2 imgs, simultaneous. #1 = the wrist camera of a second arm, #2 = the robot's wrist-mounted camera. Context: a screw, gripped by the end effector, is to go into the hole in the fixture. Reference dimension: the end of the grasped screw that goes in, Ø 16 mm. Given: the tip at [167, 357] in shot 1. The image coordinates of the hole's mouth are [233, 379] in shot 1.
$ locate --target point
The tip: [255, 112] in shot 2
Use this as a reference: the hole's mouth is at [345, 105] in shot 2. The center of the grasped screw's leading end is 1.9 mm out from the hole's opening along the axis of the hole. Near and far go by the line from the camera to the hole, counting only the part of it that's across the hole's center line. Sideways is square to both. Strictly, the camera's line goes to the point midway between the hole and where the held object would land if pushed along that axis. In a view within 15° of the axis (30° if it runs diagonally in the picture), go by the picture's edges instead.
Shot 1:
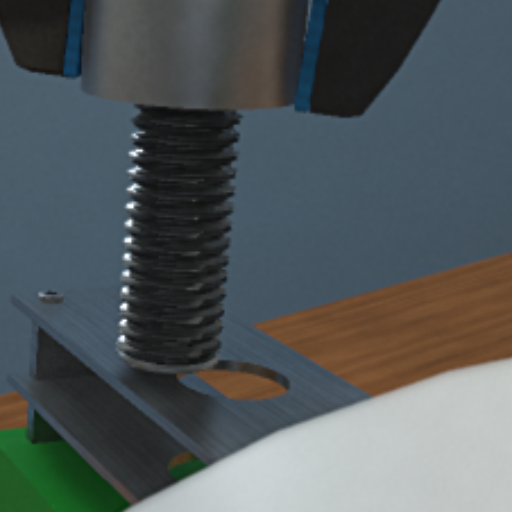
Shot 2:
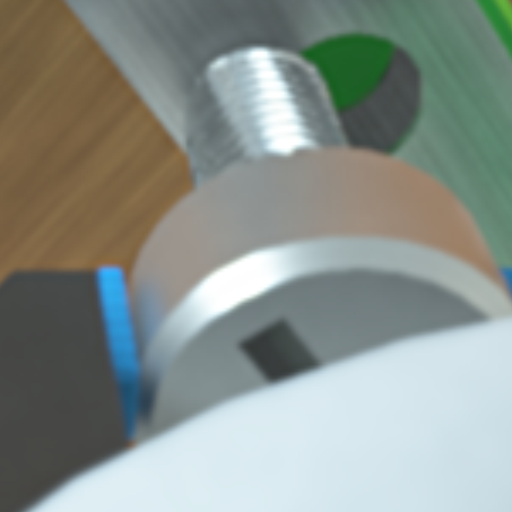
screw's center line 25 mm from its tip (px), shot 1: [180, 193]
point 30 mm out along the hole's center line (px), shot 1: [254, 179]
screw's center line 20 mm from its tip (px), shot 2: [277, 200]
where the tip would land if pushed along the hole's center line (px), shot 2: [253, 105]
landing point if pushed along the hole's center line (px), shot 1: [166, 369]
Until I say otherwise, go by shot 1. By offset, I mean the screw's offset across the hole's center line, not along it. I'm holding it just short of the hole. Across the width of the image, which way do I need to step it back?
To the right.
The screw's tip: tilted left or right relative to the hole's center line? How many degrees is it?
1 deg right
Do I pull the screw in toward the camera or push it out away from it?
Pull it in toward the camera, 1 mm.
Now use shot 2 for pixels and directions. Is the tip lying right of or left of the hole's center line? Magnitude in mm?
9 mm left
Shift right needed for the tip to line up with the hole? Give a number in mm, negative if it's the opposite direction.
9
